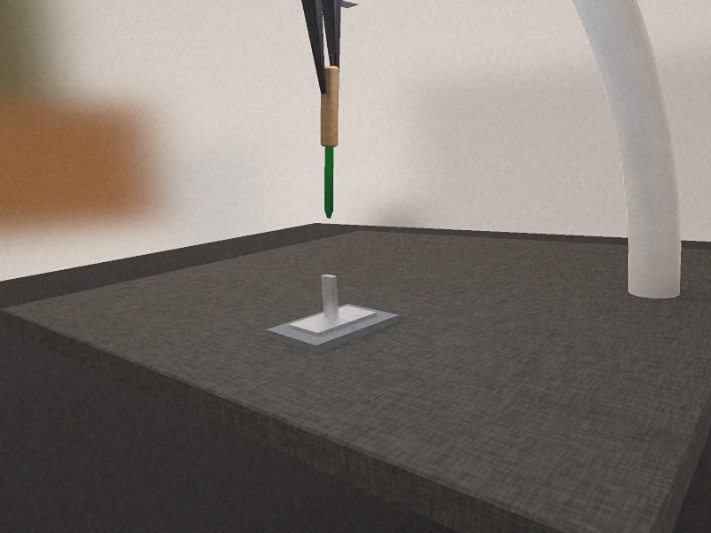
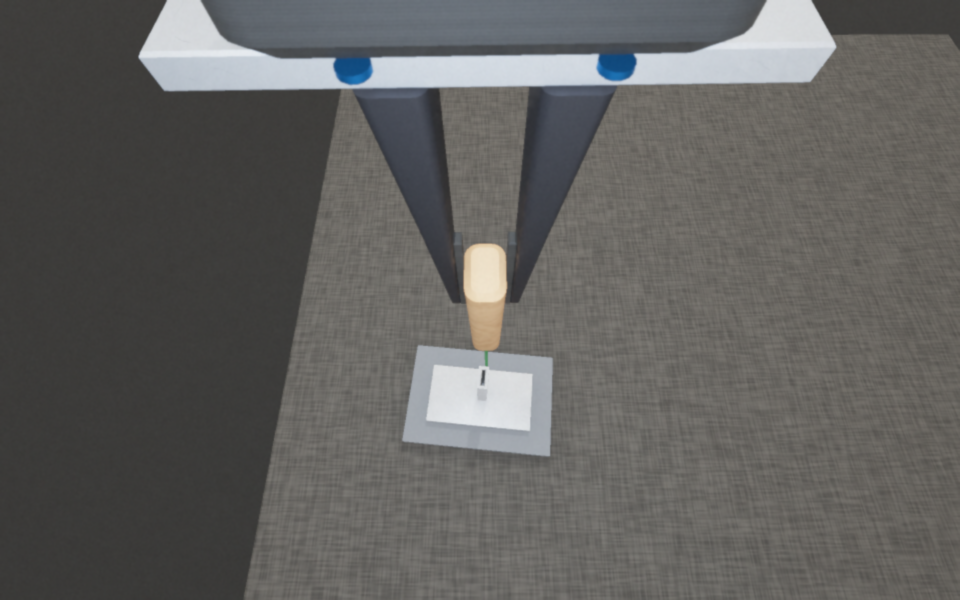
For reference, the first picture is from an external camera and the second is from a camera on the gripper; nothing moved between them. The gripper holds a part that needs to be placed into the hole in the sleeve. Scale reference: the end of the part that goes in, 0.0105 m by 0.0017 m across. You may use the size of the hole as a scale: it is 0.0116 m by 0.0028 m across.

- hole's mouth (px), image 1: [328, 275]
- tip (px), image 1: [328, 218]
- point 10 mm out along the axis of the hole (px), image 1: [327, 266]
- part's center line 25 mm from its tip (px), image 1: [328, 194]
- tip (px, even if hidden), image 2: [486, 359]
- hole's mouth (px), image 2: [483, 377]
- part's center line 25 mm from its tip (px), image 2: [486, 351]
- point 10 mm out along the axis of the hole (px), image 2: [483, 374]
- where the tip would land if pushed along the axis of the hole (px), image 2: [485, 383]
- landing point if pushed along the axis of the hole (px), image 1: [332, 276]
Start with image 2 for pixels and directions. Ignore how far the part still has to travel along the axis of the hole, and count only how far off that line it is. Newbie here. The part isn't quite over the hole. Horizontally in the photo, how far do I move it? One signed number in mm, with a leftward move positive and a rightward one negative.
+1.6 mm
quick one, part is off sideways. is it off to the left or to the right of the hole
to the right
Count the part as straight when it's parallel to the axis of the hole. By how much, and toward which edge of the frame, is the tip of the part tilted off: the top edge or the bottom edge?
7° toward the top edge
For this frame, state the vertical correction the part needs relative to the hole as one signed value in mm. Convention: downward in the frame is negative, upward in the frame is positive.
+4.4 mm
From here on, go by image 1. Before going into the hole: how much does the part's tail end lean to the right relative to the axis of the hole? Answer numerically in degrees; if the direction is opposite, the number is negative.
4
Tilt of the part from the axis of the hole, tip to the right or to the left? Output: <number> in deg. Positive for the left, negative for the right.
4
